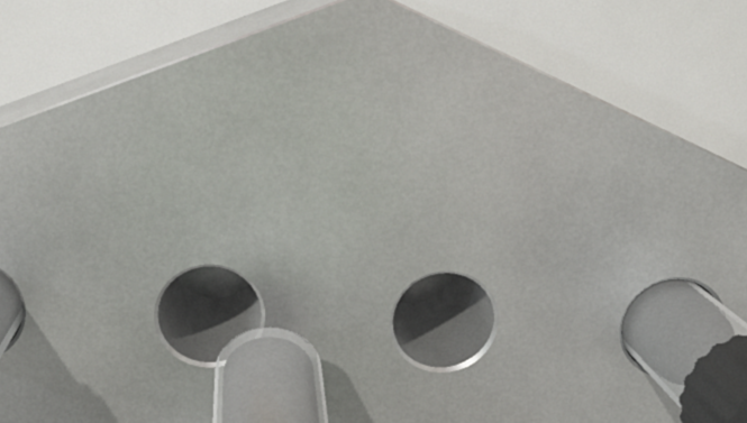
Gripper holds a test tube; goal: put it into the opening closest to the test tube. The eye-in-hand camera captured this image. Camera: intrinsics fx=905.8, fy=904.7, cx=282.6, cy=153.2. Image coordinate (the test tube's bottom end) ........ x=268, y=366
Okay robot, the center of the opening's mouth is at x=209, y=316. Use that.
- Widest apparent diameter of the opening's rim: 104 px
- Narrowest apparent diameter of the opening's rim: 96 px
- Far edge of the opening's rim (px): x=209, y=364
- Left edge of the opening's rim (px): x=157, y=316
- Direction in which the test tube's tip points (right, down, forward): [-0.04, -0.43, 0.90]
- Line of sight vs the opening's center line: 24°
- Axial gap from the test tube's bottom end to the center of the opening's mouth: 10.8 mm
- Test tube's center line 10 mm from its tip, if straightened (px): x=269, y=396

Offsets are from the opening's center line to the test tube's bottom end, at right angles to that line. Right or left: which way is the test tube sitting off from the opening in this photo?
right

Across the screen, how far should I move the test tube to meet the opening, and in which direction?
10.0 mm to the left

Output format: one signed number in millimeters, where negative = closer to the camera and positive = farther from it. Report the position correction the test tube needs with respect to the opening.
-4.0

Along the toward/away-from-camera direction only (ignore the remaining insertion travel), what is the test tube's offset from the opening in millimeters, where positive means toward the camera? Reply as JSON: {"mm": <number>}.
{"mm": -4.0}

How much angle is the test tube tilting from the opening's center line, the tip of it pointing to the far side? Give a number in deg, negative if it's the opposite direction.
-12

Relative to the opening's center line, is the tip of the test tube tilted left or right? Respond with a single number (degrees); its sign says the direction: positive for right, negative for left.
0
